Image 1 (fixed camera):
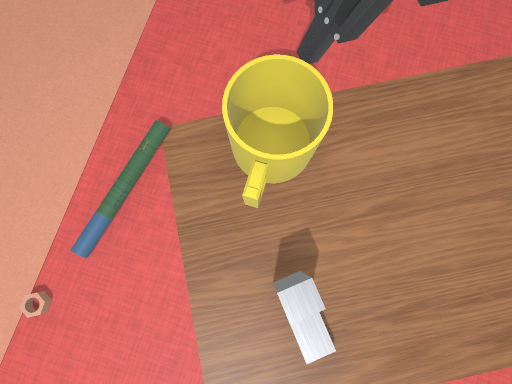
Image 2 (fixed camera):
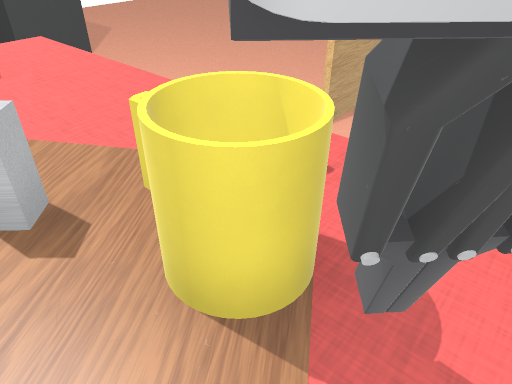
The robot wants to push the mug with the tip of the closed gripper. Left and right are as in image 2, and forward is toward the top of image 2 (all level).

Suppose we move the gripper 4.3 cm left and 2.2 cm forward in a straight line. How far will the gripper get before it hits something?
About 3.0 cm
